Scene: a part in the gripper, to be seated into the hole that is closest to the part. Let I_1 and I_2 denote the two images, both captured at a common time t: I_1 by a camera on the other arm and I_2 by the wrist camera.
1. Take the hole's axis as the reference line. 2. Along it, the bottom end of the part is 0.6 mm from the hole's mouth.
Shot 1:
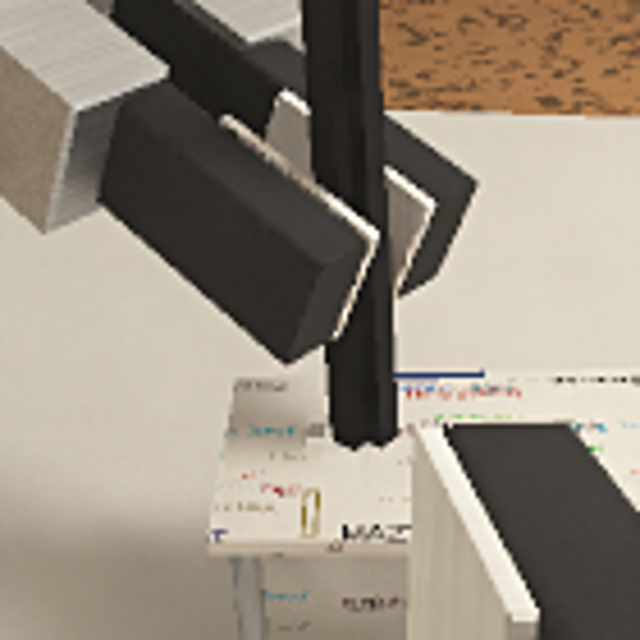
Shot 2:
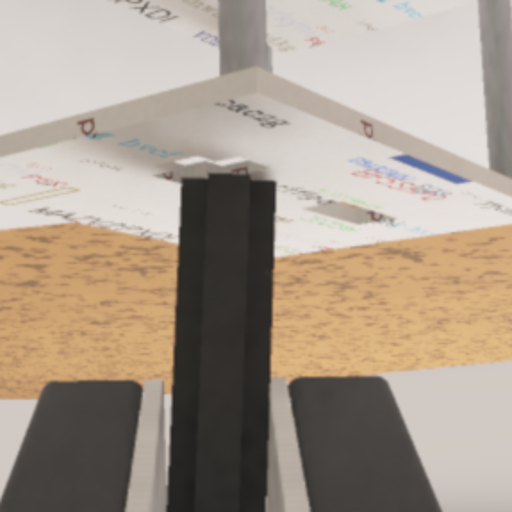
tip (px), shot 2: (228, 182)
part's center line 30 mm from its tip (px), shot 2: (219, 426)
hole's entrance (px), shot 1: (341, 433)
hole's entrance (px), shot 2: (210, 171)
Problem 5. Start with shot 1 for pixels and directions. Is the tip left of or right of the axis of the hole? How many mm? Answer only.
right, 4.1 mm
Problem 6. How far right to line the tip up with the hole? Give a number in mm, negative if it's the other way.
-4.1
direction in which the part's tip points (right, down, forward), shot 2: [0.04, -0.99, 0.15]
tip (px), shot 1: (364, 431)
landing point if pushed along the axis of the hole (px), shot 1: (364, 434)
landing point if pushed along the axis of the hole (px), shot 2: (228, 178)
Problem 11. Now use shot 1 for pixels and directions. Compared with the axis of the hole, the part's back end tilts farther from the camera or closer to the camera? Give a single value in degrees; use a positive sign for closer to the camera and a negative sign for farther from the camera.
+4.1
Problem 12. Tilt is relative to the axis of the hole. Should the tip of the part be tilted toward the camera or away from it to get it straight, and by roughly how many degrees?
Toward the camera, 4.1°
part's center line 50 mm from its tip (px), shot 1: (349, 181)
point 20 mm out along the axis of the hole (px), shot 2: (213, 335)
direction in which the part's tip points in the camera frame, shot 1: [0.12, 0.89, 0.44]
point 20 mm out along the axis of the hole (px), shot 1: (335, 335)
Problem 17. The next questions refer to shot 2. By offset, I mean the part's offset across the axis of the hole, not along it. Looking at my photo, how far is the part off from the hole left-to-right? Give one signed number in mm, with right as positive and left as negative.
+2.2 mm
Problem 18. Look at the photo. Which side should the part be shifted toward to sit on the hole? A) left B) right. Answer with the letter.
A
